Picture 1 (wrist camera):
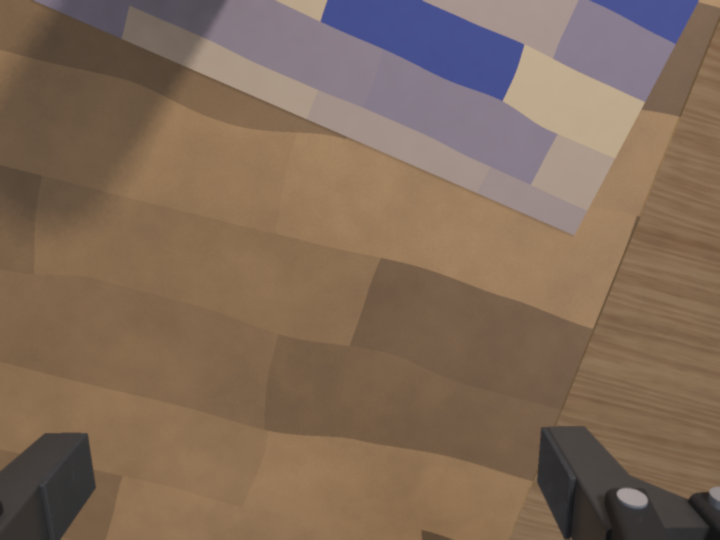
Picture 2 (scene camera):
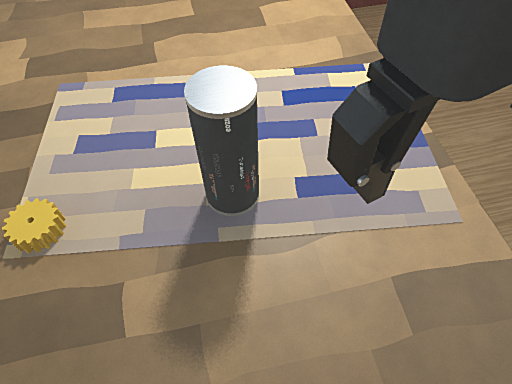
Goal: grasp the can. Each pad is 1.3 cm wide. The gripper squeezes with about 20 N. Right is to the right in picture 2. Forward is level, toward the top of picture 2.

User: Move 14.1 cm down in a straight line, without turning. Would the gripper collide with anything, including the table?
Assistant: No.
